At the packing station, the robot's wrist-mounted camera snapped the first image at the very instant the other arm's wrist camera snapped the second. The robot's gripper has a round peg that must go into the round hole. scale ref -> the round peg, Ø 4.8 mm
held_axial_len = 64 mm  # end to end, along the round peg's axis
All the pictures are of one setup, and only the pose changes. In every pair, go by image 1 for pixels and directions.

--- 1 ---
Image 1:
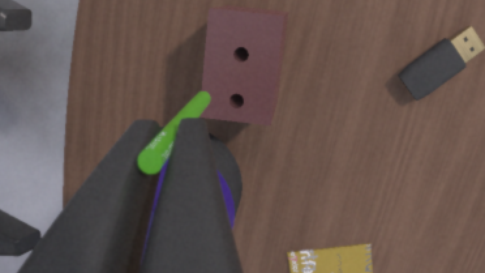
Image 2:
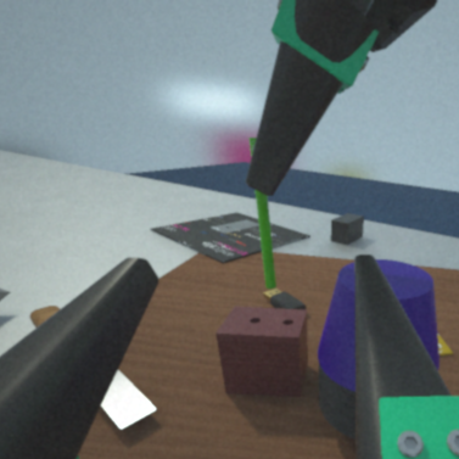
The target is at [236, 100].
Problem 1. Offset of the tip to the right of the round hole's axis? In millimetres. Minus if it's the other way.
-6.9
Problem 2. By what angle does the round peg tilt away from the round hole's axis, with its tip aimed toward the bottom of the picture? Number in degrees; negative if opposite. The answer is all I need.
2.1
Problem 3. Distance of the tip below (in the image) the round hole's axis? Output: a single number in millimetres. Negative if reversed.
-6.4
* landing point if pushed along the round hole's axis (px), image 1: [217, 84]
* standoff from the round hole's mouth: 24.0 mm

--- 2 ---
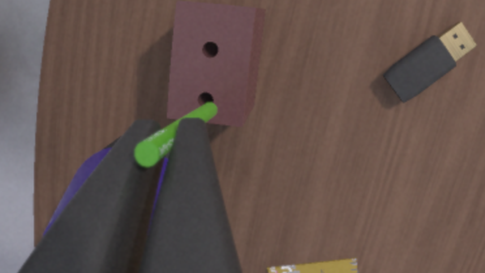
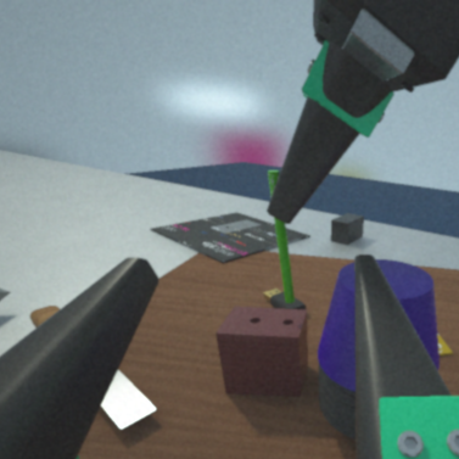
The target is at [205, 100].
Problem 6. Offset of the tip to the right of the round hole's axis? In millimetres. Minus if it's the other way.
3.5
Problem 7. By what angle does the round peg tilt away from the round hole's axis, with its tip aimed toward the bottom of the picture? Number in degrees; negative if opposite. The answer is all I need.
4.2
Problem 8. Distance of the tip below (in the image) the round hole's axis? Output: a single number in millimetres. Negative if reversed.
1.3
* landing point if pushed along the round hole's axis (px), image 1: [216, 103]
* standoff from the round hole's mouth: 10.6 mm

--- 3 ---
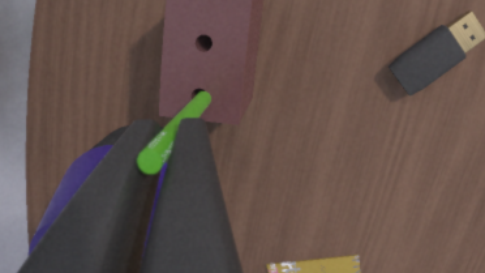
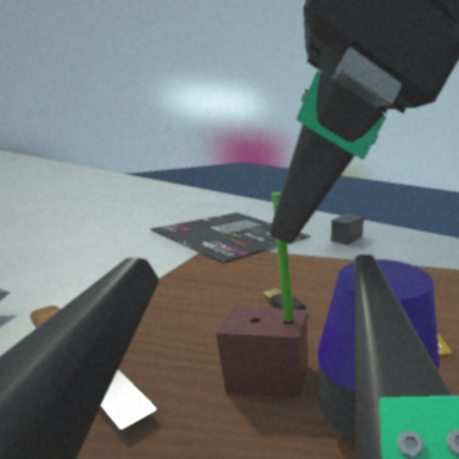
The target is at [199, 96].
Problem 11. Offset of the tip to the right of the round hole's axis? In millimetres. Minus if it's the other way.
1.6
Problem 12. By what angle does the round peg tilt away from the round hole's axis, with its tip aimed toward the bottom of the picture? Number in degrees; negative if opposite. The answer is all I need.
2.6
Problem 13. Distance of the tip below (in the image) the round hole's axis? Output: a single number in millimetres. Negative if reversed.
0.5
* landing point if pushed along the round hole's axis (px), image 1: [204, 98]
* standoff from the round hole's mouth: 0.9 mm

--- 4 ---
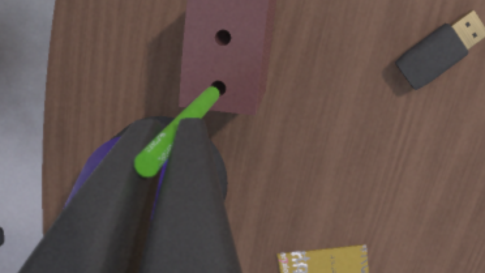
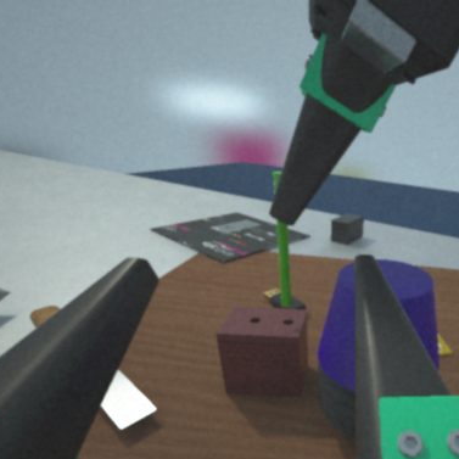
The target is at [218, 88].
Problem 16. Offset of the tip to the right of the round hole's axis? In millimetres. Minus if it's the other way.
0.0
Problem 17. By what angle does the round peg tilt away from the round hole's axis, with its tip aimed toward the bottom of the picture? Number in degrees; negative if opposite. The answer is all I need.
0.3
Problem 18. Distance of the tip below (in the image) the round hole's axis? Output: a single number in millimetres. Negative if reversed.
-0.2
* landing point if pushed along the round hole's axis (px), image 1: [218, 87]
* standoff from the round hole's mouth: 10.5 mm

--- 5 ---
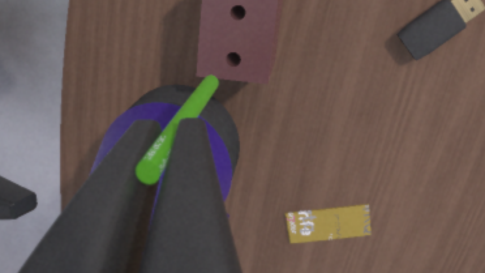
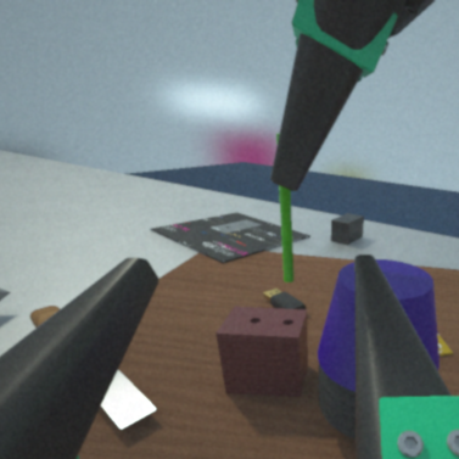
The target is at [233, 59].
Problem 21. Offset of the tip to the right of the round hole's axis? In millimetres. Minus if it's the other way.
-3.3
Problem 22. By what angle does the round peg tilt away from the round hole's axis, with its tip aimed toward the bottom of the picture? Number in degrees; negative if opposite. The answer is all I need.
0.0
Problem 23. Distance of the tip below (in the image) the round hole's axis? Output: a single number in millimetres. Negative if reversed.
1.7
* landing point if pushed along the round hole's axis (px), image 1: [224, 64]
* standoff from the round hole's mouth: 25.6 mm

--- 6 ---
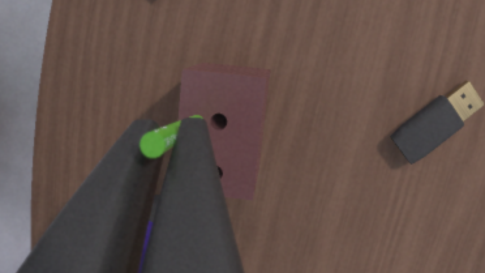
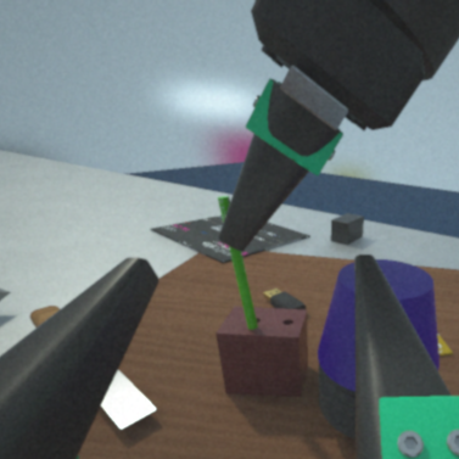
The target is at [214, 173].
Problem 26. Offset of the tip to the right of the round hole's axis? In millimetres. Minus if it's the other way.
-4.8
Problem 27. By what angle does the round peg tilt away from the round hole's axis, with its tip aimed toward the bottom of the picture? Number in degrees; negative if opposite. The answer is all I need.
6.6
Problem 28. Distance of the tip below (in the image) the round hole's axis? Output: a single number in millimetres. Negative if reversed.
-16.9
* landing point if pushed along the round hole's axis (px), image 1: [196, 122]
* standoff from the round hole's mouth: 0.5 mm
